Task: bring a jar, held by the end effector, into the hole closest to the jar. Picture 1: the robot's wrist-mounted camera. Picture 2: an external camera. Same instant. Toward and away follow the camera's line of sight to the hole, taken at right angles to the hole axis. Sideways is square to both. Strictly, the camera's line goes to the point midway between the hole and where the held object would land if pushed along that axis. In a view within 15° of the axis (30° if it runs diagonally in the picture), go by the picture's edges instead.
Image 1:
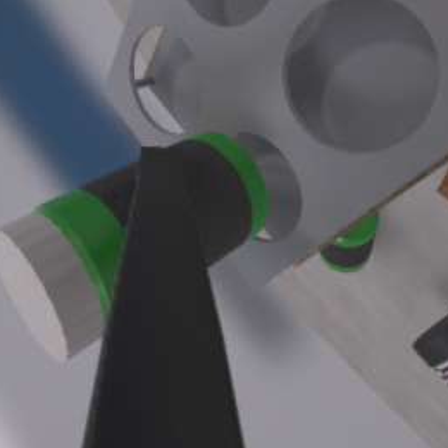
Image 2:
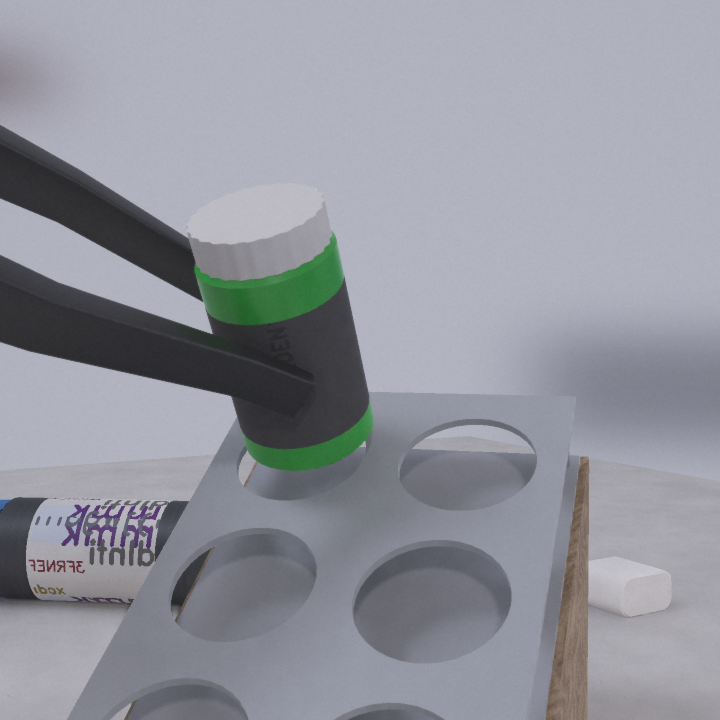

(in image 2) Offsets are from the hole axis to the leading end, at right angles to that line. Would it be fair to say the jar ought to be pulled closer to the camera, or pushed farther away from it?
pushed

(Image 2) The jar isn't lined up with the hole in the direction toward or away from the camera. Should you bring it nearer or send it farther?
Farther

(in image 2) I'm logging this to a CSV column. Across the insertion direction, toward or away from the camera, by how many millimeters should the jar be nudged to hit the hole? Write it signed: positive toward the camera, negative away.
-3

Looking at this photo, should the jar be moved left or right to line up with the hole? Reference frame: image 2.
It should be moved left.

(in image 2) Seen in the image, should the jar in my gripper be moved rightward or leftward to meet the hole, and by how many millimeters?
Leftward, 5 mm

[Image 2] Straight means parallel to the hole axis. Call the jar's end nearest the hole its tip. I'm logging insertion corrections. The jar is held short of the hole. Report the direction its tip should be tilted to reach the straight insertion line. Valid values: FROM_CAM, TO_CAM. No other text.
FROM_CAM

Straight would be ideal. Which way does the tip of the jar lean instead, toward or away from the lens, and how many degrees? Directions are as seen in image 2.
Toward the lens, 2°

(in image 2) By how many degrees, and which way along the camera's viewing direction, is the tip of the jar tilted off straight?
2° toward the camera
